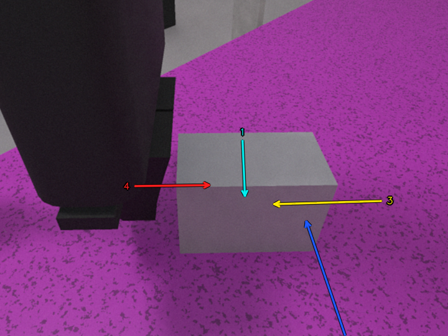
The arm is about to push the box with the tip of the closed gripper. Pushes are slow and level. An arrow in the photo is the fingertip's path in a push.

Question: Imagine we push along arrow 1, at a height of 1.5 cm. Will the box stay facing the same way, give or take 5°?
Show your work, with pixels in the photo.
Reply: The push goes from [242, 140] to [244, 195].
In the photo, it goes mostly down.
The center of mass is at [246, 192]. Projected to the push's height, it's at [244, 204].
The push's line passes through the center of mass.
Pushing down, through the center of mass, slides it with almost no turn.
Answer: Yes.
